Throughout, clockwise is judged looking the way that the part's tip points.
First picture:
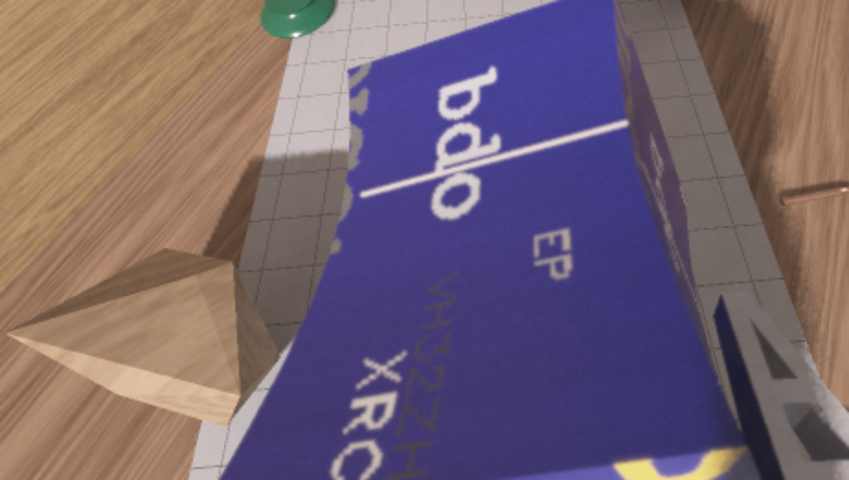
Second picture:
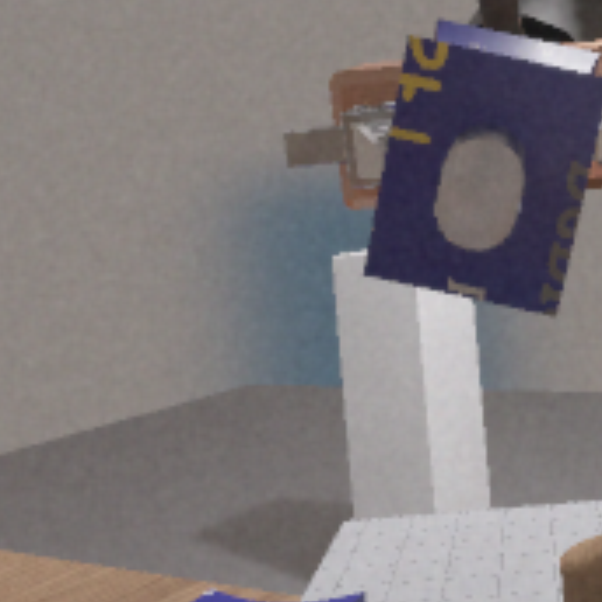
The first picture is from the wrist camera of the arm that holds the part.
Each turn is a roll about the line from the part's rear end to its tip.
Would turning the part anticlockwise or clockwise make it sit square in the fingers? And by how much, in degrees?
Clockwise, 18°
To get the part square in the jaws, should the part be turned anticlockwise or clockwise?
Clockwise
